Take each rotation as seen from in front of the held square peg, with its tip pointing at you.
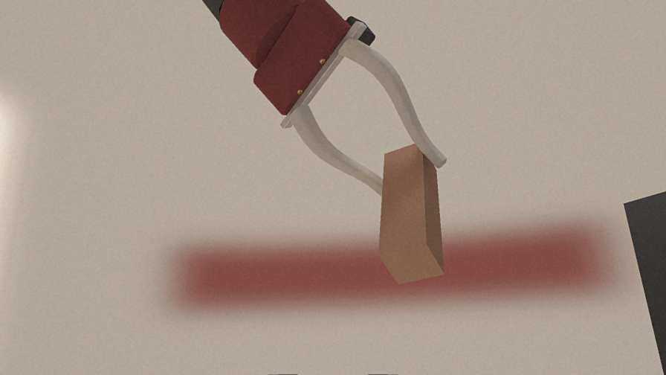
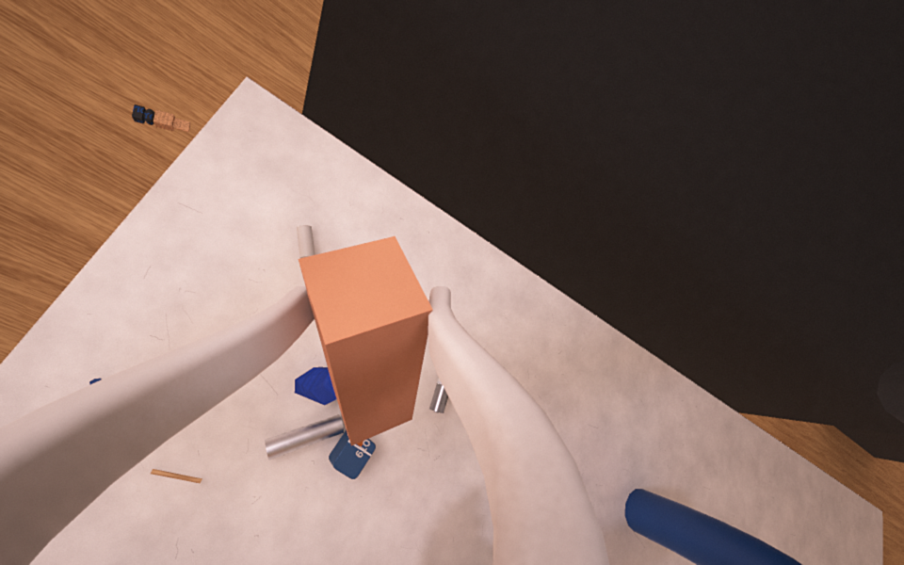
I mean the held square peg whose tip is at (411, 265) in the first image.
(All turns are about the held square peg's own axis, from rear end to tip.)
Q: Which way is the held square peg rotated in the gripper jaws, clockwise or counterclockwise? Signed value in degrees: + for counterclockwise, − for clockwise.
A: -25.8

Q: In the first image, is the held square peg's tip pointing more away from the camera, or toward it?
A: toward
